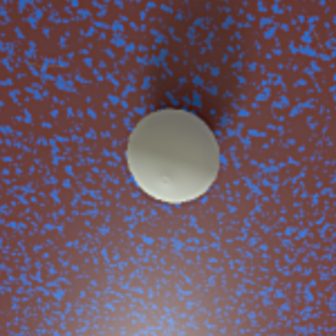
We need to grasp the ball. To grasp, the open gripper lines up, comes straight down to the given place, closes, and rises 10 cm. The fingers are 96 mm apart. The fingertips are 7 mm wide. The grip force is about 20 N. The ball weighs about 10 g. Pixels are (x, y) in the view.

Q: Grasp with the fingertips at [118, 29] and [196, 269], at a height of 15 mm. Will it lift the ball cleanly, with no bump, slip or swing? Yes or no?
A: Yes
